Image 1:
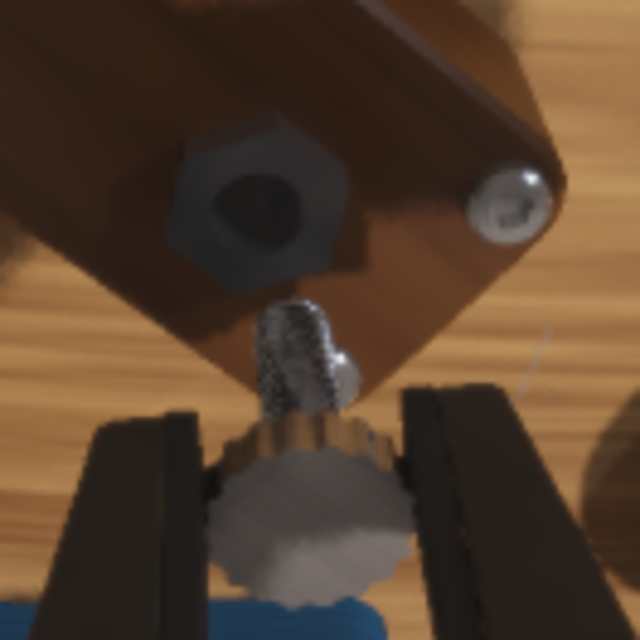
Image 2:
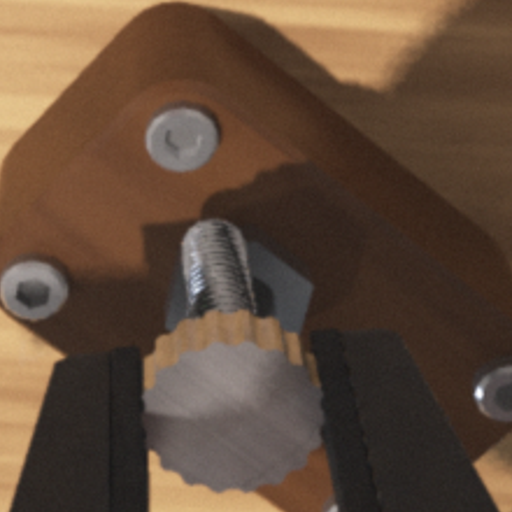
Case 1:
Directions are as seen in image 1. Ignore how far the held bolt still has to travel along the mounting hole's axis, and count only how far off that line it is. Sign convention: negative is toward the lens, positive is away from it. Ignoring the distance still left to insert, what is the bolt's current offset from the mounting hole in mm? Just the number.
9.0

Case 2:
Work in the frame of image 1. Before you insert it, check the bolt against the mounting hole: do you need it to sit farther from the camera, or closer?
Closer

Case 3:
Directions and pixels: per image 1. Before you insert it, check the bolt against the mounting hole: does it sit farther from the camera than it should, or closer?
Farther

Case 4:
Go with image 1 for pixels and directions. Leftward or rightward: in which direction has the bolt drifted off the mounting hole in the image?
Rightward

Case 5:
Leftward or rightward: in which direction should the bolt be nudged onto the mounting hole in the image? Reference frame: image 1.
Leftward

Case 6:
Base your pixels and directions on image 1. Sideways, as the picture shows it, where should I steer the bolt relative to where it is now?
Further left
